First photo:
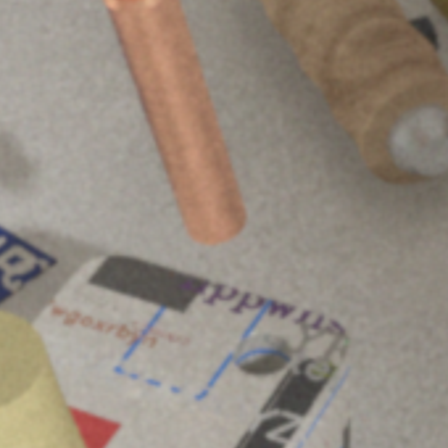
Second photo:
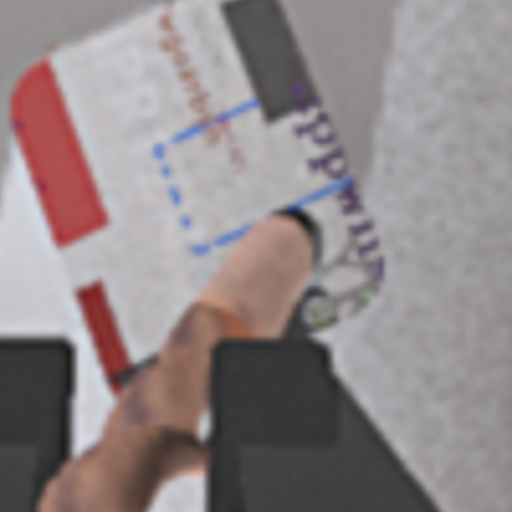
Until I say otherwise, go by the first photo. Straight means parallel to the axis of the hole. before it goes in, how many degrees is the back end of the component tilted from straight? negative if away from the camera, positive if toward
+7°

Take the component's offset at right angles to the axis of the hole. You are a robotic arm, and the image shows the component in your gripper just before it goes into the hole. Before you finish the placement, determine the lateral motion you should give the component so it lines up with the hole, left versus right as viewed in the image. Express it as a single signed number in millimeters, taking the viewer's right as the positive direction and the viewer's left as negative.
+5 mm

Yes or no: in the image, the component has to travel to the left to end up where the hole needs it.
No

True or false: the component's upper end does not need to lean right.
false

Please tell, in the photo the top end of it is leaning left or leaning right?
left

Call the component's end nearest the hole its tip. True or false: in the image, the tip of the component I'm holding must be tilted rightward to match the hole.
False
